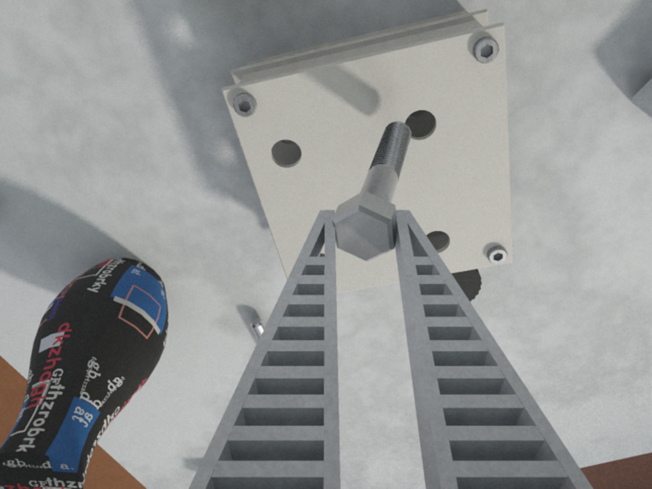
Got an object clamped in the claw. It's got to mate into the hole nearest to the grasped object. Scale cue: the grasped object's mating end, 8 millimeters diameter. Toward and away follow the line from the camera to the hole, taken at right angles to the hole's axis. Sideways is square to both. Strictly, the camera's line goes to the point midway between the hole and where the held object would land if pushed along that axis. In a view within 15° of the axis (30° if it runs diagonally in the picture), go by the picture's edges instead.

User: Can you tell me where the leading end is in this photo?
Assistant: (397, 133)

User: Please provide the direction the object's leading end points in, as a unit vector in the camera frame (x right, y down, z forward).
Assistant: [0.25, -0.57, 0.78]

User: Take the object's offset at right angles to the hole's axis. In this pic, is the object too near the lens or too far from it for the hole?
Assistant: Too near

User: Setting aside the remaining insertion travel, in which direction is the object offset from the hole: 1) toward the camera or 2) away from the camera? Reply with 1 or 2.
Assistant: 1

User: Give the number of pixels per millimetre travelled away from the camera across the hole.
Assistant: 3.1

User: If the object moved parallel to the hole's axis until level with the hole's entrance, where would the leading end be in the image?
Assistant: (395, 124)

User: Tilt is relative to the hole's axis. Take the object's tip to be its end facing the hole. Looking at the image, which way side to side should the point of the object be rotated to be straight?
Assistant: Left

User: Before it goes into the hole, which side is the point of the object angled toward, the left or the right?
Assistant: It's angled toward the right.

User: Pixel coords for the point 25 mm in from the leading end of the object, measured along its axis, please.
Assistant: (383, 174)

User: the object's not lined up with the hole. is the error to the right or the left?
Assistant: to the left

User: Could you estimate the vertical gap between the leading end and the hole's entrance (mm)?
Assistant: 6.9

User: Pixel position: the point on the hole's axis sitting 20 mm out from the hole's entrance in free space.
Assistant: (431, 154)

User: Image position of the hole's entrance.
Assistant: (420, 125)
